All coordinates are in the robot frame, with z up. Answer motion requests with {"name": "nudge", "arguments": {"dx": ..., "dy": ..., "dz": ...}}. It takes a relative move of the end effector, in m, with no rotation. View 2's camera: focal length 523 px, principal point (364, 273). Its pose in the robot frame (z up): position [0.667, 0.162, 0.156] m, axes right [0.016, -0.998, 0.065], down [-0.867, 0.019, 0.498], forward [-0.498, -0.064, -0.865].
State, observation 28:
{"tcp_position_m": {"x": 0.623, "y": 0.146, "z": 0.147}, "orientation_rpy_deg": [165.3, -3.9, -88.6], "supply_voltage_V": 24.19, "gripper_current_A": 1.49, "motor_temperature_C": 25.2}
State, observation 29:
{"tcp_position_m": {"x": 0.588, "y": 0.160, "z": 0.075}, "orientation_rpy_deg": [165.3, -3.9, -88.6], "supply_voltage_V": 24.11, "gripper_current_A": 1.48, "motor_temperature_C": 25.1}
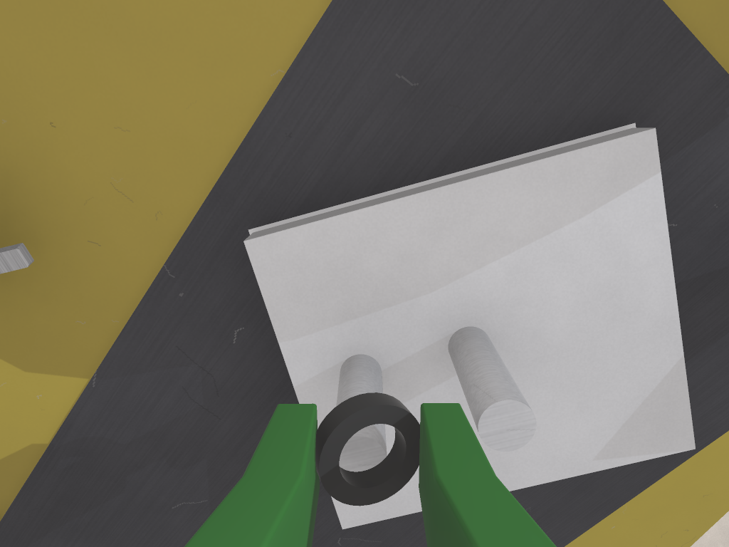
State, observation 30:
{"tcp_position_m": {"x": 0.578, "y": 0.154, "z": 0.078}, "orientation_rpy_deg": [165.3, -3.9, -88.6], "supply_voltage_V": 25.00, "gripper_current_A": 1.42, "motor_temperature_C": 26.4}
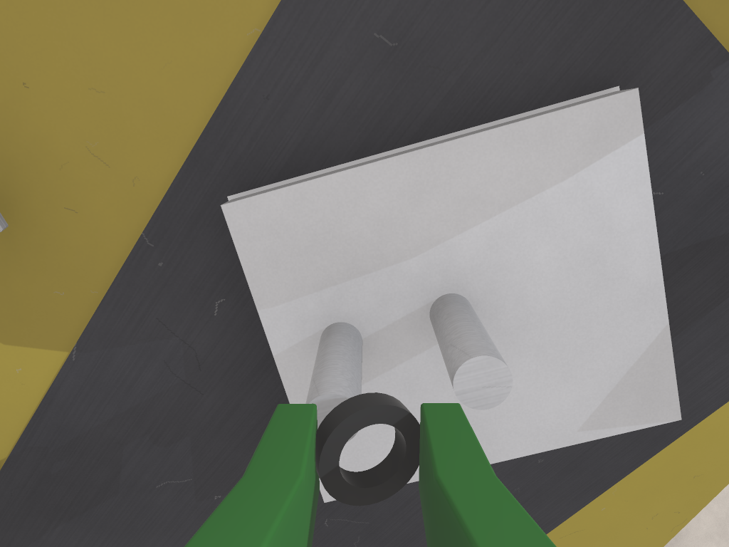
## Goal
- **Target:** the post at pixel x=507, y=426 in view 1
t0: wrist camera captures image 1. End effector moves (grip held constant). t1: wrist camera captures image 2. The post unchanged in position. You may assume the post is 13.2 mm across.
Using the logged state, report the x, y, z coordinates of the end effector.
{"x": 0.578, "y": 0.154, "z": 0.078}
